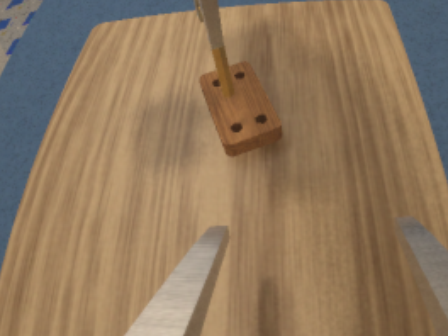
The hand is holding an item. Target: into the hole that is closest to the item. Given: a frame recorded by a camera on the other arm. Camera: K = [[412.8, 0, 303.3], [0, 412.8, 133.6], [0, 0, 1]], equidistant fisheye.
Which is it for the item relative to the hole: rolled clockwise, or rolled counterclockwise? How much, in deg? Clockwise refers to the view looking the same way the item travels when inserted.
Hard to tell from this view: somewhere between 8° clockwise and 36° counterclockwise. A closer look or another angle would help.
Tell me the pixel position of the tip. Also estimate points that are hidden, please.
(228, 93)
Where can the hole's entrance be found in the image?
(236, 127)
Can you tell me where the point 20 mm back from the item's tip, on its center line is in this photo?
(222, 69)
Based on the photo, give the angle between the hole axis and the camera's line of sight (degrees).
41°
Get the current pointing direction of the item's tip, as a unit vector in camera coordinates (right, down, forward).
[0.04, 0.63, 0.78]
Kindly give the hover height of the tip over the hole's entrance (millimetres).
31 mm
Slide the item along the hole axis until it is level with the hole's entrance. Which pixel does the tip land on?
(236, 127)
